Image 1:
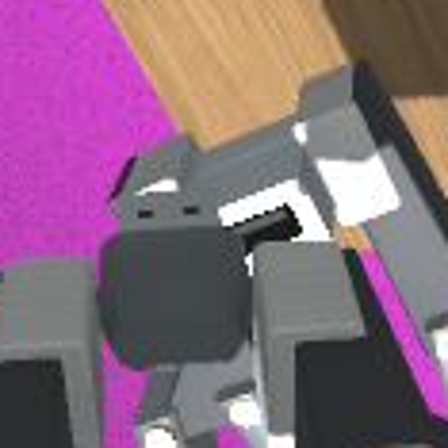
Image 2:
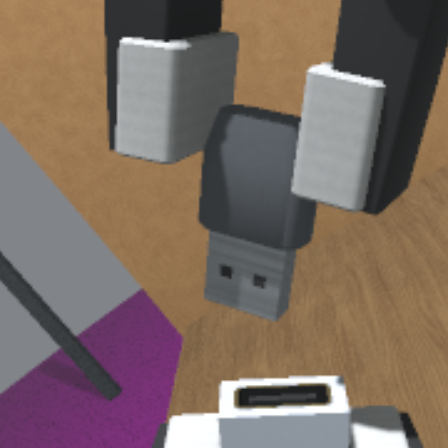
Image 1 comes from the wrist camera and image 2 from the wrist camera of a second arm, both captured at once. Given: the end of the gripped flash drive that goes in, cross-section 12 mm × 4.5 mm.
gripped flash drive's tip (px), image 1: (168, 206)
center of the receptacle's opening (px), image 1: (254, 234)
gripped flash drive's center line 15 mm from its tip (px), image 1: (172, 270)
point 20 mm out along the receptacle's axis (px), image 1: (237, 319)
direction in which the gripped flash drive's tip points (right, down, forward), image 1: [0.02, -0.60, 0.80]
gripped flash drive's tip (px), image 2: (245, 305)
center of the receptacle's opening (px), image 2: (282, 395)
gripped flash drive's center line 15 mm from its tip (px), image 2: (256, 212)
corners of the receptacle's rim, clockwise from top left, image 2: (238, 388), (326, 384), (329, 403), (237, 407)
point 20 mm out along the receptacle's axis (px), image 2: (275, 262)
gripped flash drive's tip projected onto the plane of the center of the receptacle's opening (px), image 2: (249, 358)
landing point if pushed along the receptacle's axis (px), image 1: (179, 173)
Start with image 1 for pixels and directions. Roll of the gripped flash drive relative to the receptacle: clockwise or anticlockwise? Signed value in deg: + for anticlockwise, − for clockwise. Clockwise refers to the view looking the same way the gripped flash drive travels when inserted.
-25
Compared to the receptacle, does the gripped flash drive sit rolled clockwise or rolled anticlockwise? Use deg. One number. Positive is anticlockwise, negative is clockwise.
-25
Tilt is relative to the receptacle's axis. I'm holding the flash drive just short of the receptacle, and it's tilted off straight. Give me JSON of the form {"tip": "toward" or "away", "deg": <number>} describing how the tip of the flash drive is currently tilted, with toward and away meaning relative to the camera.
{"tip": "away", "deg": 3}
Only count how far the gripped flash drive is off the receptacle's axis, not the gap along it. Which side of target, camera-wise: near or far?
Near.
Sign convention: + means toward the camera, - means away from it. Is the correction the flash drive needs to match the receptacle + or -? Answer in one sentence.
The correction is -.
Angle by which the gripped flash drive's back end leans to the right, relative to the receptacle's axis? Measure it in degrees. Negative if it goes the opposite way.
11
